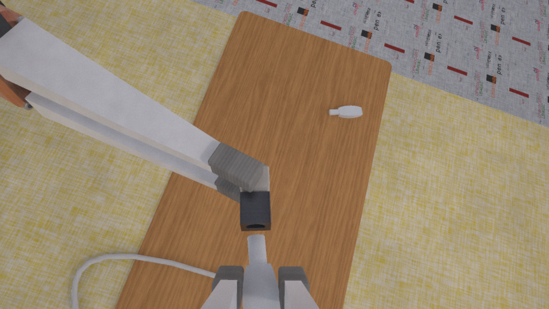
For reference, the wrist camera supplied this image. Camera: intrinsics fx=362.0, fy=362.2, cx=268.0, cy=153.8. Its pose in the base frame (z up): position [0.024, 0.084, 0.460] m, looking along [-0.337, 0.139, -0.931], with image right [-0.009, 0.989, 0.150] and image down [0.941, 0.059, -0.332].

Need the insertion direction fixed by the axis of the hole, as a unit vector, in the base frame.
[-0.99, -0.03, -0.12]
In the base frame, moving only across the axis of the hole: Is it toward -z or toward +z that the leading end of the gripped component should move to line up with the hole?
+z
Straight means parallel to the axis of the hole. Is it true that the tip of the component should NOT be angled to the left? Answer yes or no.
yes
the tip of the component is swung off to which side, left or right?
left
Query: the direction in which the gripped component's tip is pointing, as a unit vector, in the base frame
[-0.99, -0.09, -0.12]
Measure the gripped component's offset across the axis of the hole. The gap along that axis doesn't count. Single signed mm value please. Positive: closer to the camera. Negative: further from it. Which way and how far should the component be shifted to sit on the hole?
6.6
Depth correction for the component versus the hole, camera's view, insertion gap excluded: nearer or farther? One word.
nearer
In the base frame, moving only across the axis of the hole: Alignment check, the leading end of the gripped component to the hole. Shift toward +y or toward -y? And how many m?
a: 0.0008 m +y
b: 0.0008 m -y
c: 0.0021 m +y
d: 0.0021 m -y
b
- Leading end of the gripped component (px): (255, 236)
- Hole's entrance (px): (255, 226)
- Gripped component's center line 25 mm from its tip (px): (261, 305)
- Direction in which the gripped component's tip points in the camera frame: [-0.10, -0.89, 0.44]
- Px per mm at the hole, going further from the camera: 0.7
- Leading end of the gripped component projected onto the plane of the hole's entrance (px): (255, 231)
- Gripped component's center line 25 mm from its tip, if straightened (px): (257, 306)
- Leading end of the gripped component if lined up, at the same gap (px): (255, 232)
